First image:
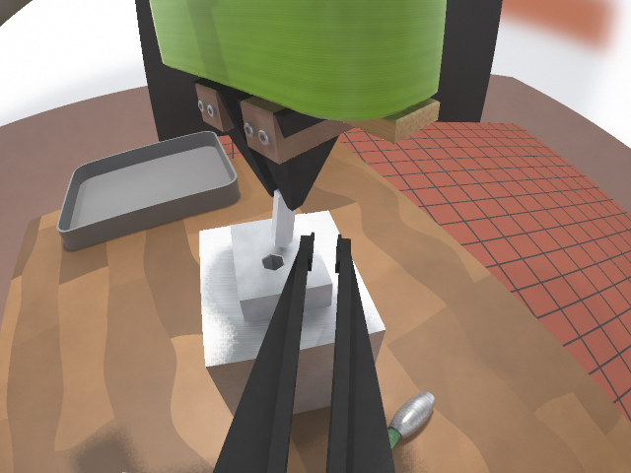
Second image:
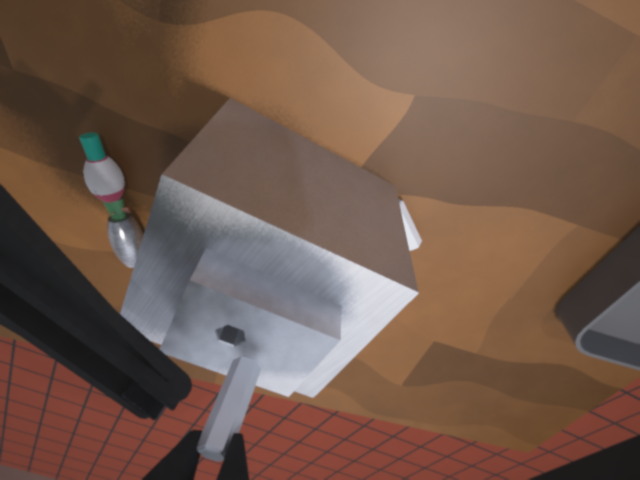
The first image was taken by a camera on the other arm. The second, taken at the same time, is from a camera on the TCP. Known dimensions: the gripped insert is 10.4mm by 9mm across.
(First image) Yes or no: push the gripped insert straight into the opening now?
No. Swing the gripped insert's back end 6.6° to the left and 4.7° away from the viewer, pivoting on its leading end. Roll it 11.3° clockwise, as seen from its back end. Move the gripped insert 4.8 mm to the left and 10.1 mm toward the viewer. Then slide it straight in.
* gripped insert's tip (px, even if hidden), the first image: [281, 241]
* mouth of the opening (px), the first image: [273, 261]
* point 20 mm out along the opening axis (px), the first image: [269, 229]
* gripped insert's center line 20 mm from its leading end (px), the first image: [284, 210]
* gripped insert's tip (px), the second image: [247, 362]
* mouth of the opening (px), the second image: [230, 336]
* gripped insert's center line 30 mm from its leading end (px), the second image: [212, 453]
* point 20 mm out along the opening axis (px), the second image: [213, 389]
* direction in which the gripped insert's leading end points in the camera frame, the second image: [0.19, -0.62, 0.76]
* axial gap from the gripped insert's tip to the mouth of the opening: 3.5 mm
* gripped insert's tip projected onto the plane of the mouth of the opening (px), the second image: [250, 354]
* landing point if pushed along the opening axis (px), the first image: [281, 246]
